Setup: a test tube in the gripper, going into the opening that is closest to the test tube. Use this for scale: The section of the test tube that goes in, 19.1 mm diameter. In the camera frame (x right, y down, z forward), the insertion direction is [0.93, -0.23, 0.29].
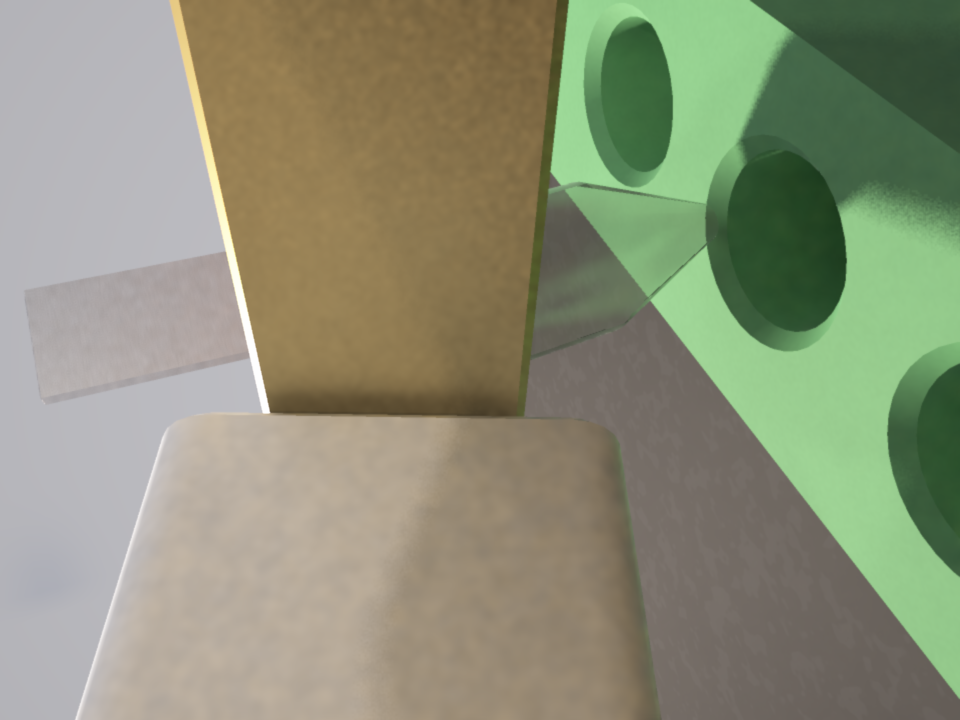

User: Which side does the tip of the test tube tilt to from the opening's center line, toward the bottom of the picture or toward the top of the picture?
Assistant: Up

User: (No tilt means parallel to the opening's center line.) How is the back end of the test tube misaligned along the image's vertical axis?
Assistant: Tilted down

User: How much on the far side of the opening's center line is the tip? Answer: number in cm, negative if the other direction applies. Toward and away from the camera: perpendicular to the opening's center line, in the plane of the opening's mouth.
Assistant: +1.0

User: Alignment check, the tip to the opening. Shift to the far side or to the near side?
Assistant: Near side
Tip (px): (706, 221)
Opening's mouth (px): (768, 245)
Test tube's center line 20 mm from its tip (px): (572, 263)
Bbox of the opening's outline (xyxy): [714, 152, 833, 335]
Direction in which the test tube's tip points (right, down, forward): [0.91, -0.31, 0.29]
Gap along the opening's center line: 0.1 cm
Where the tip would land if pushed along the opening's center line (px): (716, 219)
